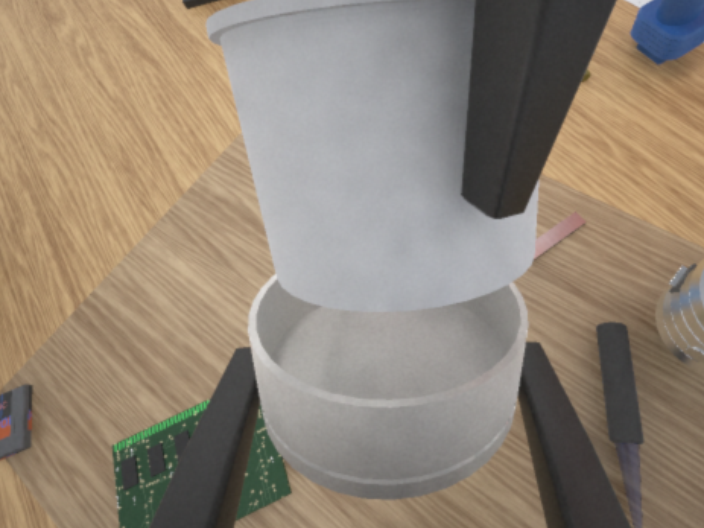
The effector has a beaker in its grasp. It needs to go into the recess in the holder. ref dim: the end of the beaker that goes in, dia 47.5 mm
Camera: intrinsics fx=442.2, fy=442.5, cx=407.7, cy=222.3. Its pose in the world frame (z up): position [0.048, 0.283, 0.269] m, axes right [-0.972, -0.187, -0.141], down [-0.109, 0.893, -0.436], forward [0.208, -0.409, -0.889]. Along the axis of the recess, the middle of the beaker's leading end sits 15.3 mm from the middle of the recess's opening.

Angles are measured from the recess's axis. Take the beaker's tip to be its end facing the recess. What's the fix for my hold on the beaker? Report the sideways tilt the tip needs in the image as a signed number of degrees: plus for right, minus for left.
-5°
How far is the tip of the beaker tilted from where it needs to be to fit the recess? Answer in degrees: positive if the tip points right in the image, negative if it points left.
+5°
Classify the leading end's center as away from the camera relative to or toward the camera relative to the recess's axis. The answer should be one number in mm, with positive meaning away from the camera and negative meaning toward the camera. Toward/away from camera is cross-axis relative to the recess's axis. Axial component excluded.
-6.1
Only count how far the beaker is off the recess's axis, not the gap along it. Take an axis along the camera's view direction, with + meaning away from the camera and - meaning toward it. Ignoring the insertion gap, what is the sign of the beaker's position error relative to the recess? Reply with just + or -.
-
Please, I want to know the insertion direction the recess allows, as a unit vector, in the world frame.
[0.00, 0.64, -0.77]
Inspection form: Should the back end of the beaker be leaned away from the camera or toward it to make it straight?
The back end should be leaned 8° toward the camera.
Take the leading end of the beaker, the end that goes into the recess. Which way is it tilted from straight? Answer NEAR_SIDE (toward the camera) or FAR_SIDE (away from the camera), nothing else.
NEAR_SIDE
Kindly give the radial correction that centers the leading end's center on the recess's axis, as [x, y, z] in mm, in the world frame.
[4.5, -3.9, -3.3]
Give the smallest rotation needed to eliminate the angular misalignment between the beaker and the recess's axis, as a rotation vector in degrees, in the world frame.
[-7, -5, -4]
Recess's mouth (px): [389, 299]
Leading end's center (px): [404, 250]
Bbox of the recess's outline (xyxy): [257, 241, 519, 399]
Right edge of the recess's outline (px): [516, 298]
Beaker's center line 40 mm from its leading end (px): [384, 22]
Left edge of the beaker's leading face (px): [280, 261]
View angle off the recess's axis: 55 degrees
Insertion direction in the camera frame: [-0.01, 0.91, 0.42]
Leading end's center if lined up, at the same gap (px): [389, 236]
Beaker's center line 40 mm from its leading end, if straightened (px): [407, 19]
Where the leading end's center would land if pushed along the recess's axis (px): [404, 316]
